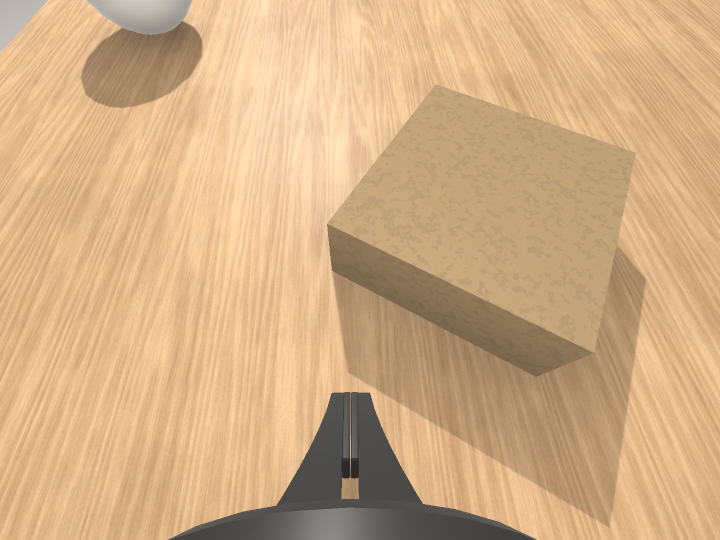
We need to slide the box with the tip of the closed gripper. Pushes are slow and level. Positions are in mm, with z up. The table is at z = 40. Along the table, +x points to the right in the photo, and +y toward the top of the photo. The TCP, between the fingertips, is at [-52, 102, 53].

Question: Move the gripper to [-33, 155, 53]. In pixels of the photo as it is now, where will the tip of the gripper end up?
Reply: [400, 256]

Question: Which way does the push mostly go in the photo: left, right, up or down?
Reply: up

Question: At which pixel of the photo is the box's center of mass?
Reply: [479, 213]

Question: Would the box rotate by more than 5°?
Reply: Yes.

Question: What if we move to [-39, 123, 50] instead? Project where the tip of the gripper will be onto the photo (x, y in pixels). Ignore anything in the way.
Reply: [387, 338]

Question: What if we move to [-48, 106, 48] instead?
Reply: [363, 390]

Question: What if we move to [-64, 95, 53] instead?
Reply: [309, 427]
